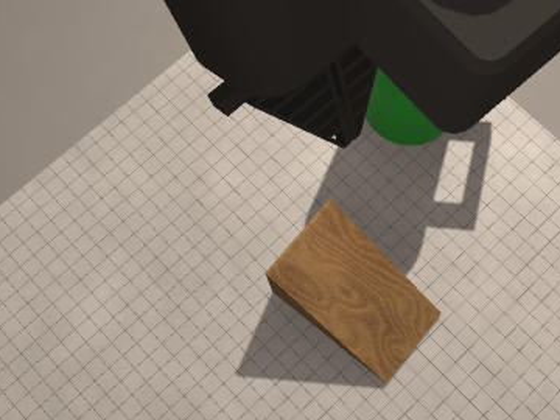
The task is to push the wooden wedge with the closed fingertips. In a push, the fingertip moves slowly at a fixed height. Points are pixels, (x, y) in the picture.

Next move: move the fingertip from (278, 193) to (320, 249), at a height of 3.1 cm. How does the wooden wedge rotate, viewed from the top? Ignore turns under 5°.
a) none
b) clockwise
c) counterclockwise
a
